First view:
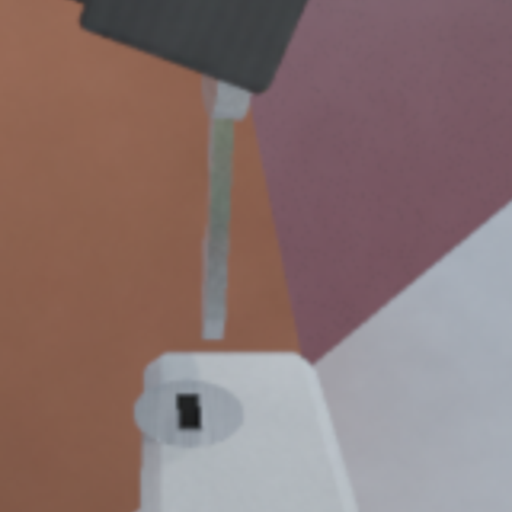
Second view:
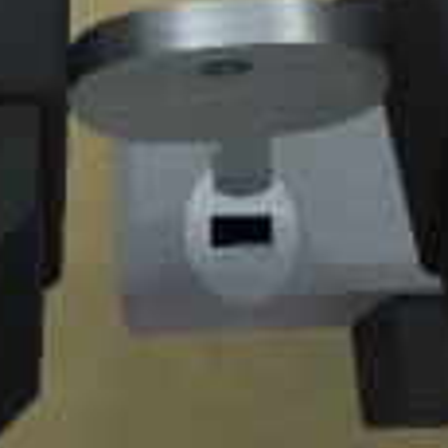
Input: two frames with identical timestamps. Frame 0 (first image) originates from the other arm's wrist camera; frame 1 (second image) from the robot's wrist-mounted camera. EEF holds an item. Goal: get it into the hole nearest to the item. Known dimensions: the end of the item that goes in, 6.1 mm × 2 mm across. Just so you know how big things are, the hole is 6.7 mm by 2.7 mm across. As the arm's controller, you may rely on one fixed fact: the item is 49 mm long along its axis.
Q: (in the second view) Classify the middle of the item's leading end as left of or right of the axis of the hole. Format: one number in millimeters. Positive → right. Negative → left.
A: -0.3
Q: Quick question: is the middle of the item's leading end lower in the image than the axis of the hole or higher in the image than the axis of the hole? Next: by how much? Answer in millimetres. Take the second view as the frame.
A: Higher, 2.2 mm
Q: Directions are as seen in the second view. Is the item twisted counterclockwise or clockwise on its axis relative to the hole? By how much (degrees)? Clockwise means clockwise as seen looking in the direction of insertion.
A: Counterclockwise, 1.3°
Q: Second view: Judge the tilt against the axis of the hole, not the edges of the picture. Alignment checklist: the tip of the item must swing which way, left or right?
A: left
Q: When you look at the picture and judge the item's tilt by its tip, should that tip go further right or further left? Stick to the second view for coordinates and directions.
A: The tip should go further left.
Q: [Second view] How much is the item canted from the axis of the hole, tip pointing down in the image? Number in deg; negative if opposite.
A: 0.8
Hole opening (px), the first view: [189, 411]
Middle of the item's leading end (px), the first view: [211, 336]
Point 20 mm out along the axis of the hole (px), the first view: [193, 244]
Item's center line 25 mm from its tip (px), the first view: [221, 105]
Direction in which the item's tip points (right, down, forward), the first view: [-0.04, 0.98, 0.21]
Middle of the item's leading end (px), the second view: [242, 185]
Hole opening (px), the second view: [241, 230]
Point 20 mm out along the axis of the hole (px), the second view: [253, 189]
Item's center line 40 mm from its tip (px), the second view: [226, 63]
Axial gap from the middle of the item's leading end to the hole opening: 9.3 mm
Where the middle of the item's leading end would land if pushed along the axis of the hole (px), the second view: [237, 204]
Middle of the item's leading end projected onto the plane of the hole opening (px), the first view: [208, 410]
